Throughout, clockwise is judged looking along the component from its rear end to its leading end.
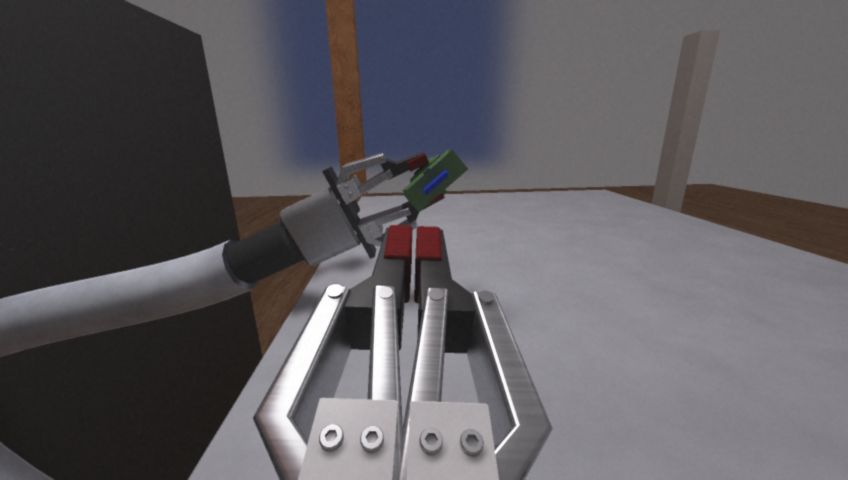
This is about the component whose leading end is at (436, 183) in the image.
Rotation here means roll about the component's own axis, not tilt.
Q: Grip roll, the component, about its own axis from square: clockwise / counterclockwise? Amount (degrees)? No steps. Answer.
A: 17 degrees clockwise
